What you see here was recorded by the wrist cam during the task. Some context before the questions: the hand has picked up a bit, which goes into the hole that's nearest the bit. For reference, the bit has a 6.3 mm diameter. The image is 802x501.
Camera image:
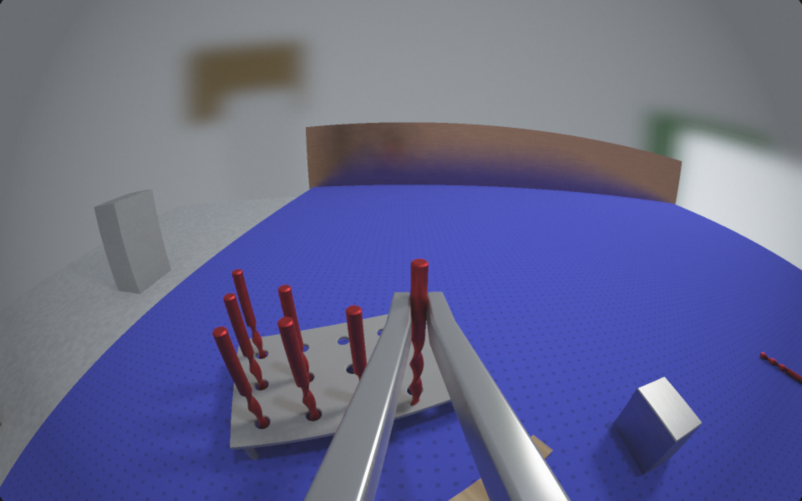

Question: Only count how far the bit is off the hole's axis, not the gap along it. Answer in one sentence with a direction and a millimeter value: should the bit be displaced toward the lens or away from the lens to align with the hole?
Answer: It should be displaced 9 mm away from the lens.
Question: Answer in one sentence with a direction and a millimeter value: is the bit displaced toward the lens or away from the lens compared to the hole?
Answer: It is displaced 9 mm toward the lens.
